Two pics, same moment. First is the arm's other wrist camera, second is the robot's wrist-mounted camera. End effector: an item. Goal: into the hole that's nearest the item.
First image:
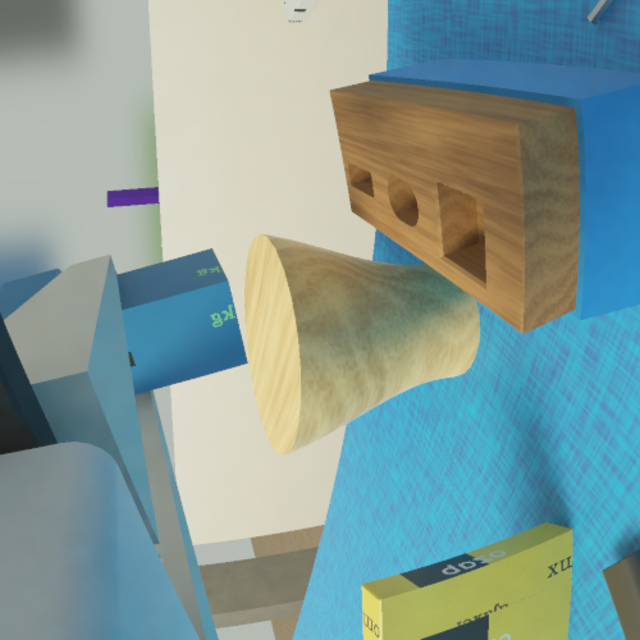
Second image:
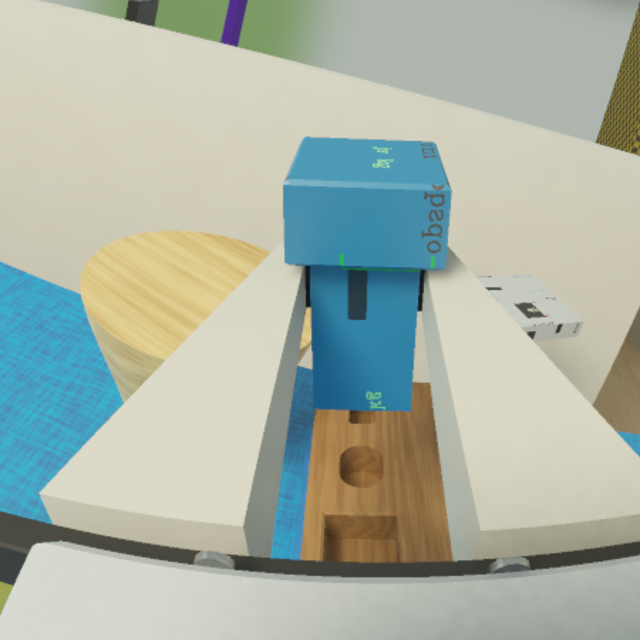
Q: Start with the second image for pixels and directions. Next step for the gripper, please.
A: It's lined up and straight, so push it straight in.
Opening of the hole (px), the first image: [459, 232]
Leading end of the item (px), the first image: [229, 303]
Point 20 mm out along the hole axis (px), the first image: [404, 250]
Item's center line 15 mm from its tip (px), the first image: [177, 318]
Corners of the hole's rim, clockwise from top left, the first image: [434, 182], [480, 202], [484, 285], [441, 256]
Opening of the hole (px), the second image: [361, 540]
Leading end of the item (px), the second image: [362, 381]
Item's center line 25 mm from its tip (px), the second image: [364, 305]
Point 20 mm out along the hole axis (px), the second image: [361, 505]
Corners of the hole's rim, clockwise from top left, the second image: [325, 512], [397, 514], [400, 570], [322, 568]
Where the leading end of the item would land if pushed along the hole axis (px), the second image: [361, 541]
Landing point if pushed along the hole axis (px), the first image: [459, 231]
